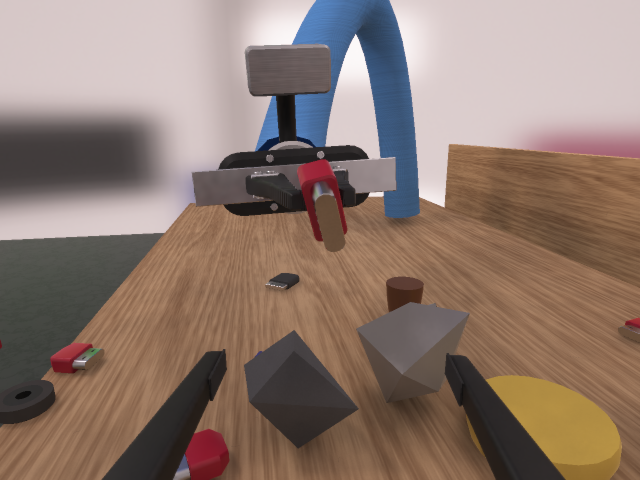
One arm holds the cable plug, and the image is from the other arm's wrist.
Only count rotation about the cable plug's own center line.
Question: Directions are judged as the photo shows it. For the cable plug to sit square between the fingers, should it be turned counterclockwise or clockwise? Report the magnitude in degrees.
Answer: Clockwise, 11.8°
